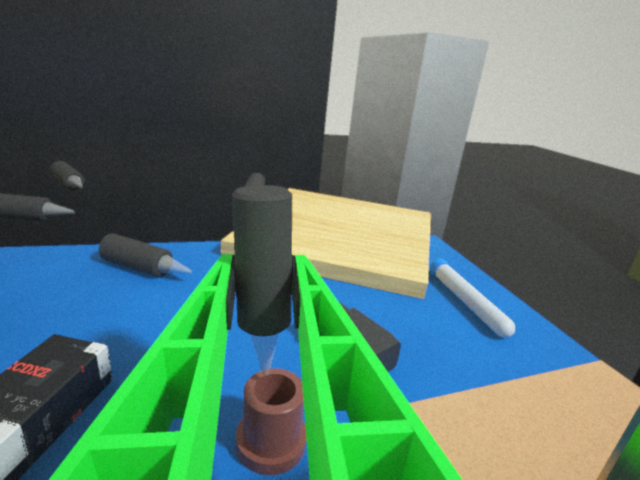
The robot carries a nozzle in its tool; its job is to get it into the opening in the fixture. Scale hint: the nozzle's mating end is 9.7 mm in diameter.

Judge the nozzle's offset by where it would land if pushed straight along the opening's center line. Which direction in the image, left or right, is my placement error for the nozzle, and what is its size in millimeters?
Left, 3.1 mm
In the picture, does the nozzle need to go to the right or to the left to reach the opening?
It needs to go to the right.
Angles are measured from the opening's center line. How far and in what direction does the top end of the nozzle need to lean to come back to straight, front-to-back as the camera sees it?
5° toward the camera
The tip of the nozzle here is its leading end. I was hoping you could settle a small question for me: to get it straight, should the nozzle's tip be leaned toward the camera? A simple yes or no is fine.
No
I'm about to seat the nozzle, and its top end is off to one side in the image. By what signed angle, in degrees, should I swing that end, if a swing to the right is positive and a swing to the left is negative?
3°
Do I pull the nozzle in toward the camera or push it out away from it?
Pull it in toward the camera, 2.6 mm.
